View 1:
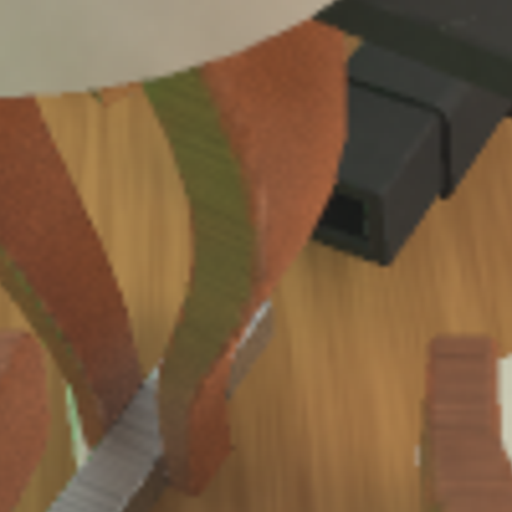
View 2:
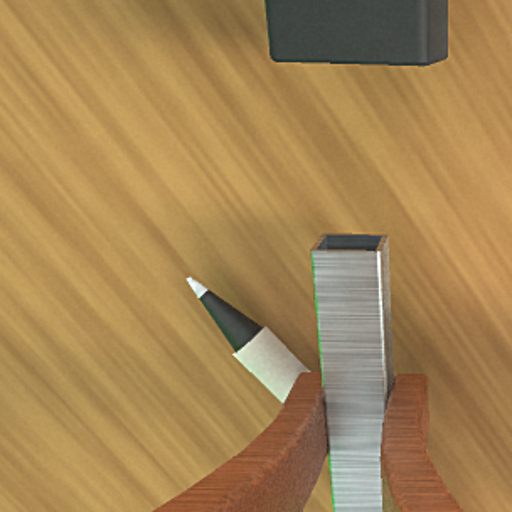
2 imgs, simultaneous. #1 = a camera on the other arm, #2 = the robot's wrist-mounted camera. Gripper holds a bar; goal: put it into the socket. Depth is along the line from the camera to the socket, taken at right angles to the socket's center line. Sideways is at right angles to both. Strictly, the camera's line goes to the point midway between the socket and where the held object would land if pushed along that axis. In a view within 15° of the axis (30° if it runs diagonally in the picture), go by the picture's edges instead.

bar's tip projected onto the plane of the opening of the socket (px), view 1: [319, 210]
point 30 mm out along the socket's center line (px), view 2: [376, 281]
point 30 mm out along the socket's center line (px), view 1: [248, 337]
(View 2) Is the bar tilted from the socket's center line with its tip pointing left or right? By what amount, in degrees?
left, 0.1°
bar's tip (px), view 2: [350, 242]
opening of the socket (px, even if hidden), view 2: [365, 60]
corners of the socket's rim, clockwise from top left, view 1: [307, 185], [360, 205], [365, 245], [313, 226]
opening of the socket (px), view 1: [336, 215]
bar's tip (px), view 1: [247, 308]
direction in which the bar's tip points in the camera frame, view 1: [0.43, -0.74, 0.52]
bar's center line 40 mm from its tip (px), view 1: [115, 489]
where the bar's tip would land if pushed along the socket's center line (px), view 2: [339, 59]
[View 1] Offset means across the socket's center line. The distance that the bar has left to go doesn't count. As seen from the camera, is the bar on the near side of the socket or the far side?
far
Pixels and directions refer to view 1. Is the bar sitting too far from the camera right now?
Yes
